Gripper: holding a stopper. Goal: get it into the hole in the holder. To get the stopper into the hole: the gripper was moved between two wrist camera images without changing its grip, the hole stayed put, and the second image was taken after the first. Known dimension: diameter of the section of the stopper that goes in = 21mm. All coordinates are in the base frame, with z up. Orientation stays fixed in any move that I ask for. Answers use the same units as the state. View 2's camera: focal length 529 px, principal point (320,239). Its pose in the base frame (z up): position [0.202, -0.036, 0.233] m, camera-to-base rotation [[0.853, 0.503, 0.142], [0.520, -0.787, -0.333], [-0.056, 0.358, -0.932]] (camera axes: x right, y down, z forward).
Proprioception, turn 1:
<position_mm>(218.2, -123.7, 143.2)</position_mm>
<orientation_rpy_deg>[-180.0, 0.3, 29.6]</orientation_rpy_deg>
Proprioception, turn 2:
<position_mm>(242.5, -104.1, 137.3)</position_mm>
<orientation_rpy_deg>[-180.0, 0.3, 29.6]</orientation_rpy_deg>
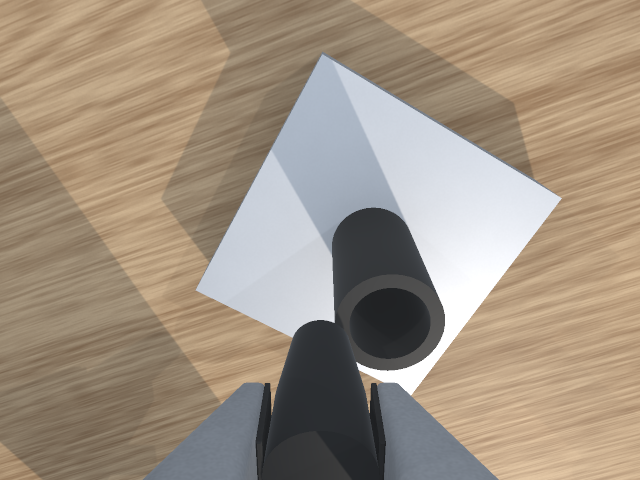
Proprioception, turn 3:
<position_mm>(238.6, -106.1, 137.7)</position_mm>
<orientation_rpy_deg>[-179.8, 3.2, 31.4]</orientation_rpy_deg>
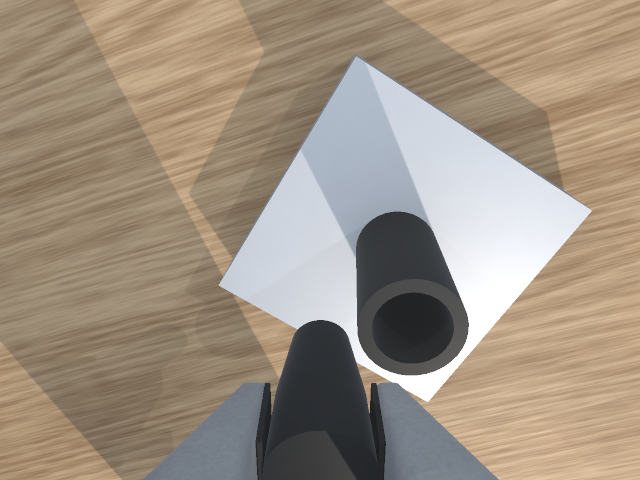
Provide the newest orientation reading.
[-179.8, 3.2, 31.4]
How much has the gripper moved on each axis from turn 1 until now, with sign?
(20.4, 17.6, -5.5)
